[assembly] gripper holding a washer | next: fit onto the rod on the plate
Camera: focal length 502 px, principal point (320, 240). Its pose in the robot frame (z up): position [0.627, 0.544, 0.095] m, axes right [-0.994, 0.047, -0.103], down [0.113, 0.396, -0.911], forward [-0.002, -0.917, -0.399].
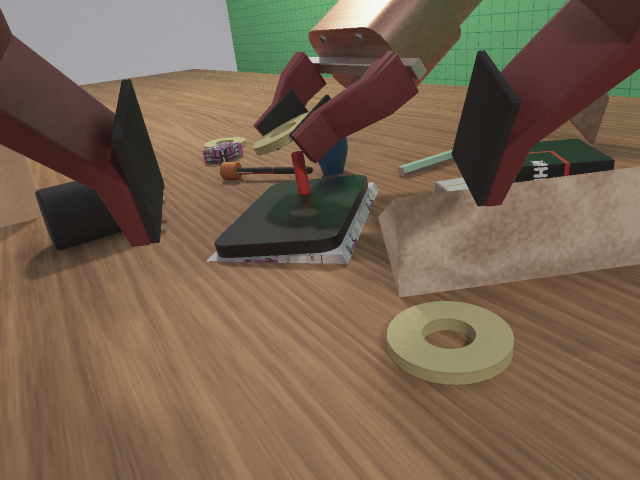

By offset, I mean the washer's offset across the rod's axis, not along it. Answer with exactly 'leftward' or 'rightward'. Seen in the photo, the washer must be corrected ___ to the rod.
rightward
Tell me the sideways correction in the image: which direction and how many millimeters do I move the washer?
Right, 4 mm
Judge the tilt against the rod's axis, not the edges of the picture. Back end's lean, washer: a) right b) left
b
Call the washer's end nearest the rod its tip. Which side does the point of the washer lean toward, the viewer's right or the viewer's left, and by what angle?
The viewer's right, 18°
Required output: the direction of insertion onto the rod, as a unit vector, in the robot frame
[-0.07, 0.02, -1.00]
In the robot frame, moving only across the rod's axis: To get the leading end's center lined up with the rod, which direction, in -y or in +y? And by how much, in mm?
Can't tell exactly from this view: probably between 5 mm -y and 6 mm +y. A closer look or another angle would help.
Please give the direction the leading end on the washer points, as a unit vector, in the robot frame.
[-0.38, 0.01, -0.93]
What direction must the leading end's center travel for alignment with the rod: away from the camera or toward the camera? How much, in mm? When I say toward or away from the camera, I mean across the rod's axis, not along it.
Can't tell exactly from this view: probably between 5 mm toward and 6 mm away. I'd look again from closer, or from another side.
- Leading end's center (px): (287, 137)
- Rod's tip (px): (296, 152)
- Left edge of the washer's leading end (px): (256, 154)
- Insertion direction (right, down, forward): [0.17, 0.91, 0.38]
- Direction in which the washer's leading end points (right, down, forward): [0.47, 0.80, 0.36]
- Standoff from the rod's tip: 9 mm
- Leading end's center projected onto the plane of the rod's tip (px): (290, 153)
